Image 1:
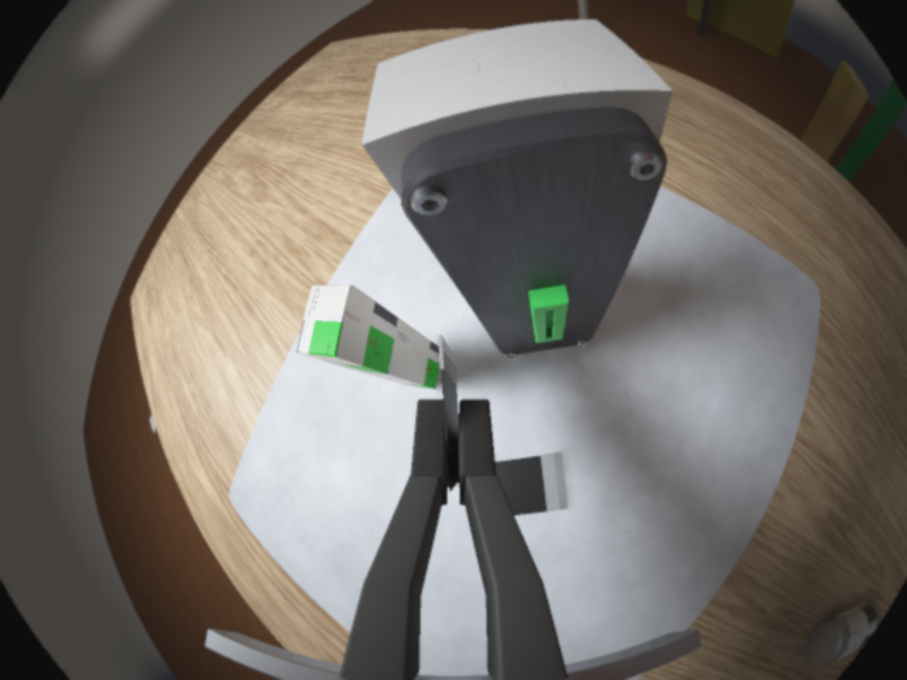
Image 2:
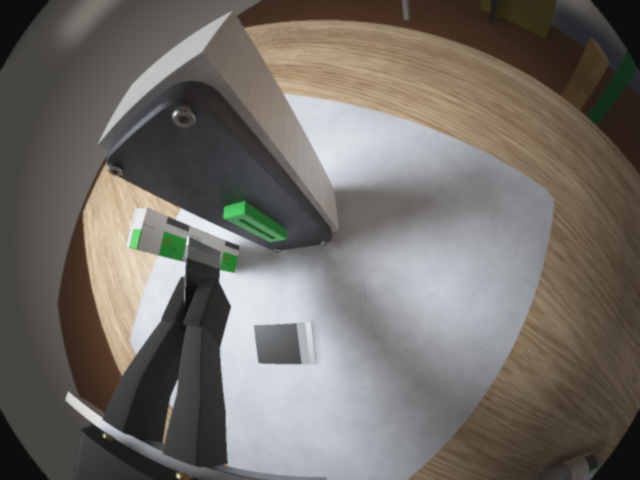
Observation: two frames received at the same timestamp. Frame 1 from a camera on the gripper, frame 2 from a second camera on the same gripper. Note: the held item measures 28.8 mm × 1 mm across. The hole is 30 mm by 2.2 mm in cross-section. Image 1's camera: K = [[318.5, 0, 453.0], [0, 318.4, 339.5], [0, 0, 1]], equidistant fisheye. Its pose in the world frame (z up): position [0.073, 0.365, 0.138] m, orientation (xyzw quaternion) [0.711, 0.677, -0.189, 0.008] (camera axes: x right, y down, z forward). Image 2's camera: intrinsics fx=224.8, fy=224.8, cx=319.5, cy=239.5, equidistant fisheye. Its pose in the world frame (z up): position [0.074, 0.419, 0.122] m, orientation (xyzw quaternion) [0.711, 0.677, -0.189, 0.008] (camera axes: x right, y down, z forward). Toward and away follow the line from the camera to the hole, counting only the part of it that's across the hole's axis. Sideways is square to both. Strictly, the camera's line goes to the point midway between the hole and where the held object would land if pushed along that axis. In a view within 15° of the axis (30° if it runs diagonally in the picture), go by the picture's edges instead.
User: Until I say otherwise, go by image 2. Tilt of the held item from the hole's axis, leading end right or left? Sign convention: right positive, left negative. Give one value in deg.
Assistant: +1
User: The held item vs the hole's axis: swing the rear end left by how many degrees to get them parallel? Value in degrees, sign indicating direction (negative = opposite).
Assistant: -1
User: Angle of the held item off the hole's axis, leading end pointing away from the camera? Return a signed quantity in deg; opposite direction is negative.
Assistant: +1
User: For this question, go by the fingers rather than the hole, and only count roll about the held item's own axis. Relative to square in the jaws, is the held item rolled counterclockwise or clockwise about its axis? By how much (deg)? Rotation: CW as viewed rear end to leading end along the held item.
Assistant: counterclockwise, 8°
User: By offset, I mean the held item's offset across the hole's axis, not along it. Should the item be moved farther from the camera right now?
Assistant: No
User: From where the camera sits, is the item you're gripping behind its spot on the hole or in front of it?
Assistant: Behind
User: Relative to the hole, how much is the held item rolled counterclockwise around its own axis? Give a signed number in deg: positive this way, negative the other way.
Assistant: -8
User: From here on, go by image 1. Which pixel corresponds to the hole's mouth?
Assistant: [549, 326]
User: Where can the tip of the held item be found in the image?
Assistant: [447, 347]
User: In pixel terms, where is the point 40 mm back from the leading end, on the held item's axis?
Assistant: [456, 471]
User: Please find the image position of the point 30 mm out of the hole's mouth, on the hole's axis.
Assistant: [563, 423]
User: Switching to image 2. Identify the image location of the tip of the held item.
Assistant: [205, 244]
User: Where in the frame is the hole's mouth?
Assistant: [259, 230]
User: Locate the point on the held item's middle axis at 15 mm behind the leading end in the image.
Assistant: [204, 273]
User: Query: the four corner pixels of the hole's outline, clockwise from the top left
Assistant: [237, 220], [241, 219], [276, 238], [272, 239]
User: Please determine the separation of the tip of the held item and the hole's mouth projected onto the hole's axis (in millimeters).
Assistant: 1.4 mm
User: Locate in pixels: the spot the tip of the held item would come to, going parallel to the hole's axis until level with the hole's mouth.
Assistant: [205, 242]
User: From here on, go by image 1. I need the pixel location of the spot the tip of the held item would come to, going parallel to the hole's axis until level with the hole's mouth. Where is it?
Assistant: [447, 343]
